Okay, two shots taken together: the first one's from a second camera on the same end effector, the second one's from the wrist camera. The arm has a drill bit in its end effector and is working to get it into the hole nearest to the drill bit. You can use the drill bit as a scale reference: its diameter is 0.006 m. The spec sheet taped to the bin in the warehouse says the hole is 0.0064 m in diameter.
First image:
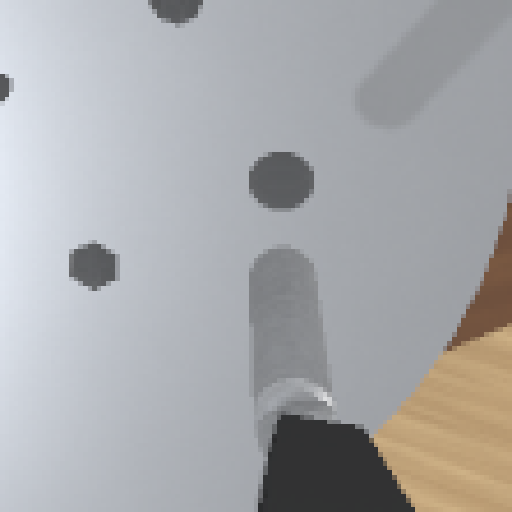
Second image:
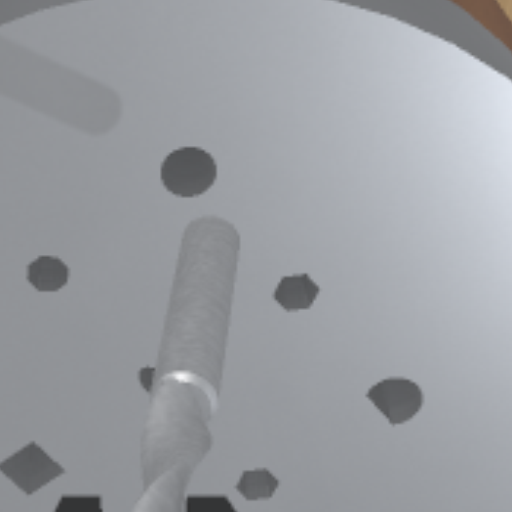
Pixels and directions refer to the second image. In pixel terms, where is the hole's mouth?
(188, 172)
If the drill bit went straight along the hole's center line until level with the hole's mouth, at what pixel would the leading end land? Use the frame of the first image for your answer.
(285, 194)
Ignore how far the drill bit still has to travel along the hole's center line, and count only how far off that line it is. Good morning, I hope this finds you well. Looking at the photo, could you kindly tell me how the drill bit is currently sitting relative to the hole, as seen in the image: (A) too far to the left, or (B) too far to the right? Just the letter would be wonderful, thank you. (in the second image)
B
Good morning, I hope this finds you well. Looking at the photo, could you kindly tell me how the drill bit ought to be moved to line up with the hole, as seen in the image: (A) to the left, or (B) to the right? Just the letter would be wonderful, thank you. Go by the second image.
A
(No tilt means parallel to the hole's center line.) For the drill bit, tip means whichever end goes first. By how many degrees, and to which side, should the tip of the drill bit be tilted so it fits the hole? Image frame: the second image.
9.2° to the left
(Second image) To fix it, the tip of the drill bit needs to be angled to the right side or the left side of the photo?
It needs to be angled to the left side.
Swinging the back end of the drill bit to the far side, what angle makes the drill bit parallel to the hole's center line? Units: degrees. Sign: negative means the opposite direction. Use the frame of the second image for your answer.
2.3
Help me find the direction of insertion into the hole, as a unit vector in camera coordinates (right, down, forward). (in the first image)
[0.06, -0.46, 0.89]
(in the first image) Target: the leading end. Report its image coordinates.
(282, 276)
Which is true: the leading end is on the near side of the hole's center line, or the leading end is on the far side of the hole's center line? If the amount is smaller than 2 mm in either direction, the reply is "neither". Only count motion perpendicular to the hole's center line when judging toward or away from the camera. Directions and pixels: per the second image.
neither
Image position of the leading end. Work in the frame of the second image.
(211, 238)
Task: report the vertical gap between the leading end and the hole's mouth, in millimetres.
16 mm
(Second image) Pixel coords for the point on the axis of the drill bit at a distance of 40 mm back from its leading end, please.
(168, 488)
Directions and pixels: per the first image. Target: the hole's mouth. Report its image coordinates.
(281, 181)
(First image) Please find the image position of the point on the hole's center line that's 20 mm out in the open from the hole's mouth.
(277, 286)
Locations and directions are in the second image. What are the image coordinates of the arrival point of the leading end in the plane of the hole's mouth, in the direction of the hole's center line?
(200, 167)
